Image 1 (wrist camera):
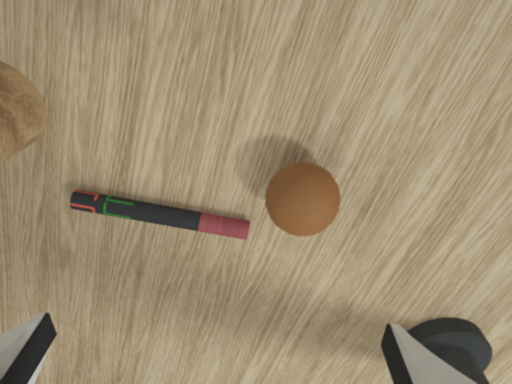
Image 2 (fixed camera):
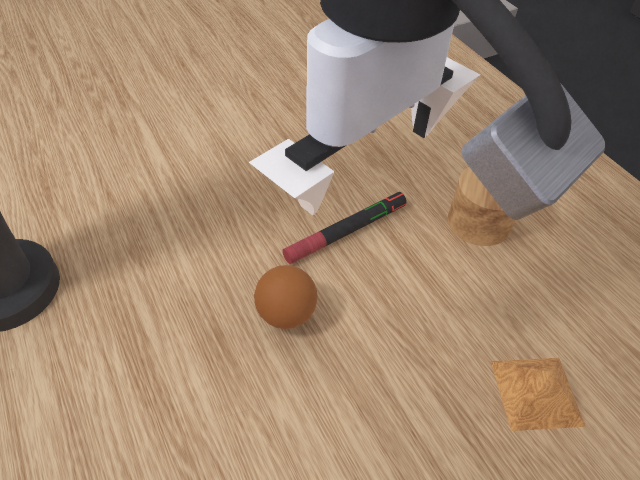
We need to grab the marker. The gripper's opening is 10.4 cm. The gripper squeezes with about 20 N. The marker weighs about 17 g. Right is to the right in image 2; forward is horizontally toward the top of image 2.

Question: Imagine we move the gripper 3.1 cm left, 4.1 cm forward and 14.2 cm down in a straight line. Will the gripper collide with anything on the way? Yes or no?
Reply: Yes
